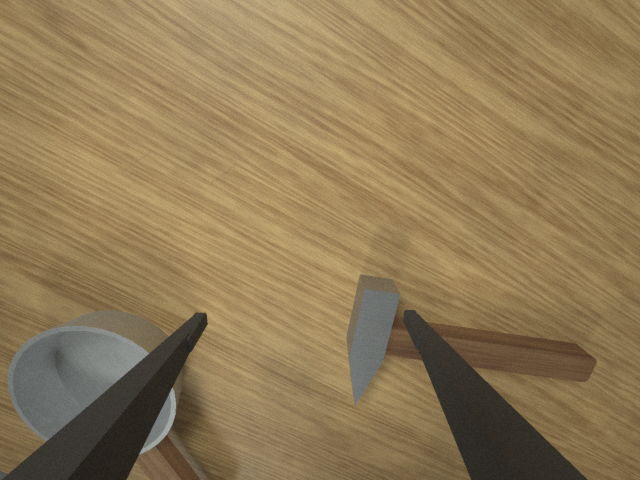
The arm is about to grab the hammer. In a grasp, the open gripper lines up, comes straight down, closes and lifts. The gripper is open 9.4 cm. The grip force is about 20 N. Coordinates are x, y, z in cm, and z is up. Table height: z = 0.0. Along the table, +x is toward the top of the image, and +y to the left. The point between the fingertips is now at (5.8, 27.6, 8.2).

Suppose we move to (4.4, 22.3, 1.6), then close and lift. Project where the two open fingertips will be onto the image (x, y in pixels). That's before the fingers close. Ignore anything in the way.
(317, 285) and (453, 284)

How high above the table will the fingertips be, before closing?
1.6 cm

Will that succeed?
No

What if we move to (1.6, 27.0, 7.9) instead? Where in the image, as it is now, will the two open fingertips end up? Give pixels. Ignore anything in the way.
(228, 386) and (407, 384)

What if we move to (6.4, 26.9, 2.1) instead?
(247, 261) and (391, 259)

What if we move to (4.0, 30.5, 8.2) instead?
(152, 350) and (342, 348)

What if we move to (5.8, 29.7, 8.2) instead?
(163, 318) and (359, 316)

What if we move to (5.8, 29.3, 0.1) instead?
(219, 259) and (350, 258)

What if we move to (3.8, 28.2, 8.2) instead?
(199, 353) and (388, 350)

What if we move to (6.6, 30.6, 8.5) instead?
(140, 306) and (343, 303)

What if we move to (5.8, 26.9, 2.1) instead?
(248, 270) and (390, 268)
